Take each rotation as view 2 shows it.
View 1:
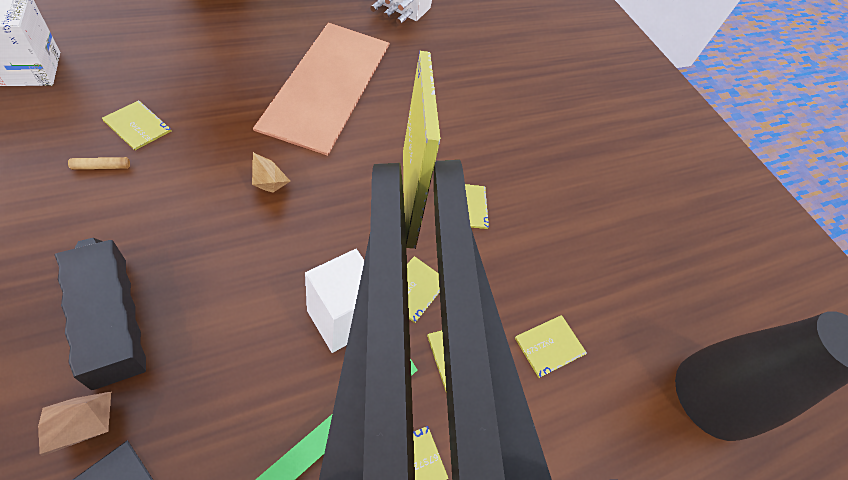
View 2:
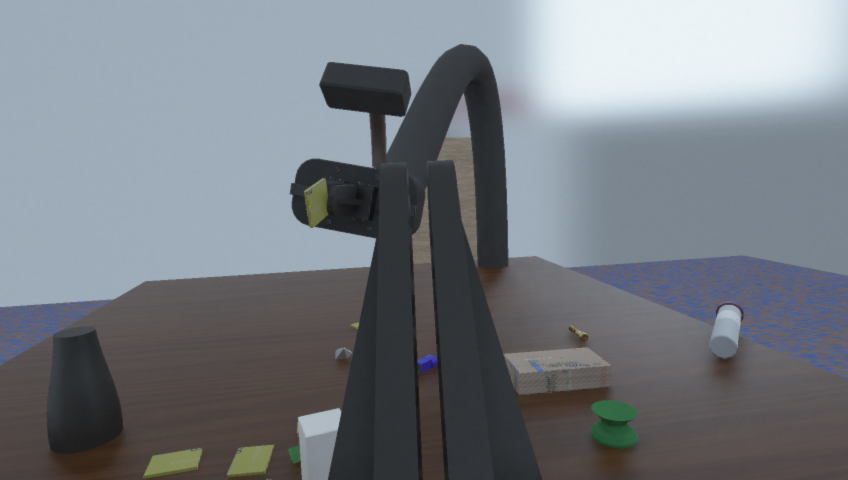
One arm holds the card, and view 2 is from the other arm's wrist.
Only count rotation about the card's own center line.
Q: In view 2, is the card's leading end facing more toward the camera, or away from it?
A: toward
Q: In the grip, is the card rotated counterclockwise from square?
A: yes
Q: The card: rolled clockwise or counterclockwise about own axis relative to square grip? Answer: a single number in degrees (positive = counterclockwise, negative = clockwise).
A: +12
